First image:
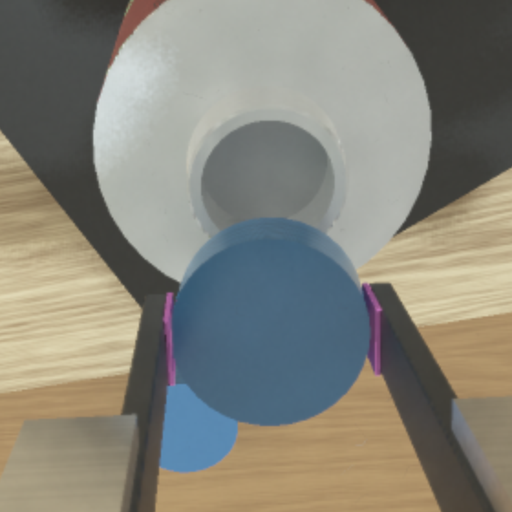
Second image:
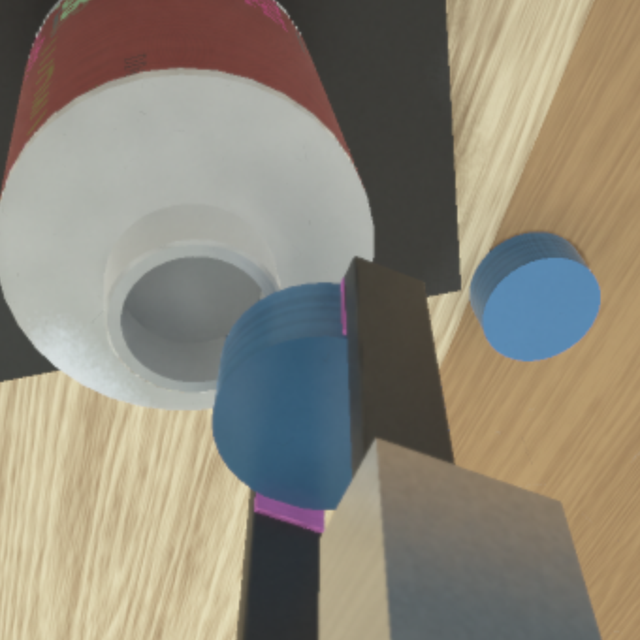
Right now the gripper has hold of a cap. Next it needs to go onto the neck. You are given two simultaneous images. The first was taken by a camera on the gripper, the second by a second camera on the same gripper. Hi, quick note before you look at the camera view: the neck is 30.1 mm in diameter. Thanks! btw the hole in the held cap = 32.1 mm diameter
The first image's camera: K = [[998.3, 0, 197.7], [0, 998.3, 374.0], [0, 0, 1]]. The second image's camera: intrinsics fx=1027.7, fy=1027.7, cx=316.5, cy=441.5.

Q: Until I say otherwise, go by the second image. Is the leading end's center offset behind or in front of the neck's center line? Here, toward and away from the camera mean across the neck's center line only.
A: behind
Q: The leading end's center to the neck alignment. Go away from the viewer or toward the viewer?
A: toward
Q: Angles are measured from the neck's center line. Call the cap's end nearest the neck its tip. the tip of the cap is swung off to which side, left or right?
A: right
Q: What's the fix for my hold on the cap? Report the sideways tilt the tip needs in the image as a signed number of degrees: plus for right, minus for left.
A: -9.3°
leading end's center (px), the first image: [270, 307]
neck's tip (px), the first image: [267, 186]
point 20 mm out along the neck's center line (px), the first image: [274, 228]
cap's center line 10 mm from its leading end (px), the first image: [269, 325]
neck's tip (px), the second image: [196, 322]
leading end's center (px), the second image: [324, 371]
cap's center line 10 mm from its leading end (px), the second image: [323, 407]
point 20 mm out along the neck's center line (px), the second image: [203, 393]
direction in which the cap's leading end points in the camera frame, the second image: [0.02, -0.64, 0.77]
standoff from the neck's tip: 4.4 mm
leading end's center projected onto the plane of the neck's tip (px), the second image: [320, 356]
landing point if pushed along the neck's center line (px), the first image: [268, 297]
